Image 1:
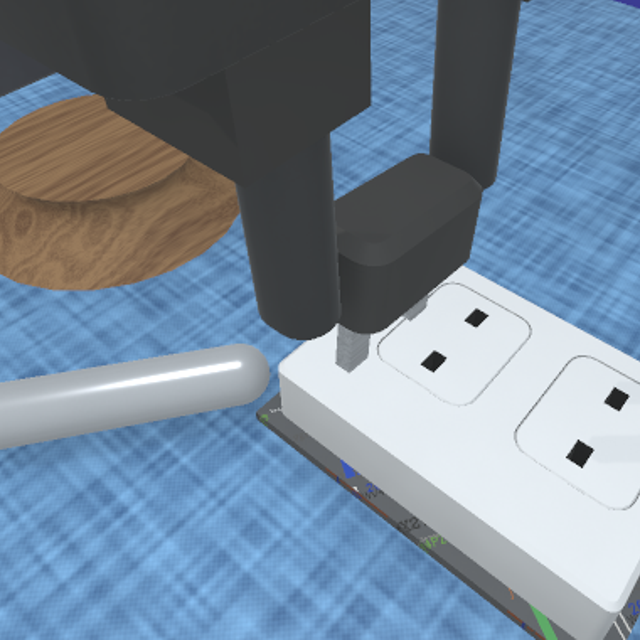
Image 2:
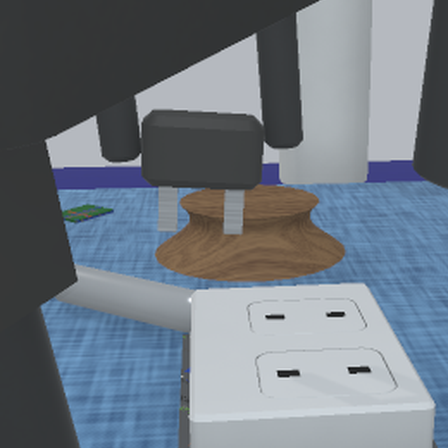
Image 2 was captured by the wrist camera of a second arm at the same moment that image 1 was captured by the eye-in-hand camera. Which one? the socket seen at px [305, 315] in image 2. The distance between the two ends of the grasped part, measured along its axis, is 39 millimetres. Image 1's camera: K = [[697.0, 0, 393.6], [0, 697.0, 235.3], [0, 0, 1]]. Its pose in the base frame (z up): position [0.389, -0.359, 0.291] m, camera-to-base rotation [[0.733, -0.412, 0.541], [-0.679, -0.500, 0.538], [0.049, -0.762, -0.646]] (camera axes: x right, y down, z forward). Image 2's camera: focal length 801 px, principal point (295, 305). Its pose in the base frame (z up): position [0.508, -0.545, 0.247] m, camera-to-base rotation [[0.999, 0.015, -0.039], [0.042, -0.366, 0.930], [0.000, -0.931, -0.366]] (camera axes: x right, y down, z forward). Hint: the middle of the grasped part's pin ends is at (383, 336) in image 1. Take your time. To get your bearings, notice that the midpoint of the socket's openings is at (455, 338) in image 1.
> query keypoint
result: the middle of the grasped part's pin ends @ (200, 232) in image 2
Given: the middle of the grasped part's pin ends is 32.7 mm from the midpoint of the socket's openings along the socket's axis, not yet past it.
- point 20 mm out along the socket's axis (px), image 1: (463, 290)
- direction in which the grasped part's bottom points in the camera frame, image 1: [-0.09, 0.80, 0.60]
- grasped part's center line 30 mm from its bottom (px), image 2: (203, 143)
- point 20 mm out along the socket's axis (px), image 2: (305, 263)
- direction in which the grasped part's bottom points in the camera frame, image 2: [-0.07, 0.93, 0.36]
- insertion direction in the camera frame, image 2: [0.00, 0.93, 0.37]
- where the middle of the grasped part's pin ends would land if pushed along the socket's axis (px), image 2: (204, 320)
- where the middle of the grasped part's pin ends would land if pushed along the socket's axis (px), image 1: (378, 420)
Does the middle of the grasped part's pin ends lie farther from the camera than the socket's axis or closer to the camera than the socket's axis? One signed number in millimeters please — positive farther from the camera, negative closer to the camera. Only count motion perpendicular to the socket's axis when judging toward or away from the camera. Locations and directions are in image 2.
-3
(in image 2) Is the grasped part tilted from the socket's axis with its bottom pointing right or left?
left
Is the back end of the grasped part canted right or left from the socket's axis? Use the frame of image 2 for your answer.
right
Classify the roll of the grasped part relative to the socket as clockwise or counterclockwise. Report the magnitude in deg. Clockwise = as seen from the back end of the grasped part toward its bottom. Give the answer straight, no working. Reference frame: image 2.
0 degrees
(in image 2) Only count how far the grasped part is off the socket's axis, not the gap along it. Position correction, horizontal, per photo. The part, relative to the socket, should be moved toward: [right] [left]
Right
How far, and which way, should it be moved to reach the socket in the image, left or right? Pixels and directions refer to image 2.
36 mm right
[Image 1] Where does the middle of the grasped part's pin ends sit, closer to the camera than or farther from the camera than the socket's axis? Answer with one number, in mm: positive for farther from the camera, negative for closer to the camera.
-31
